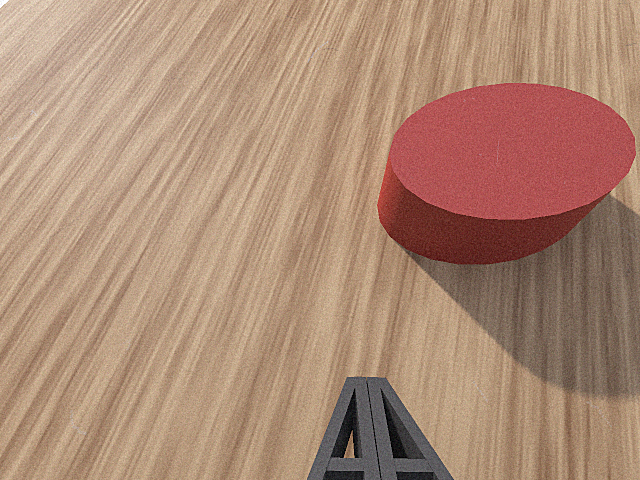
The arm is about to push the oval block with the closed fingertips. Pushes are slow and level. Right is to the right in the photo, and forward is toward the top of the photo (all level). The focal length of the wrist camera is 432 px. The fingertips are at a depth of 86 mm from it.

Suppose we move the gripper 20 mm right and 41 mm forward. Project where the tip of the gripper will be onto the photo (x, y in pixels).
(436, 222)

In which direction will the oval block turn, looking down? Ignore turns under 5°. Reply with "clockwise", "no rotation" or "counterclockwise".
clockwise
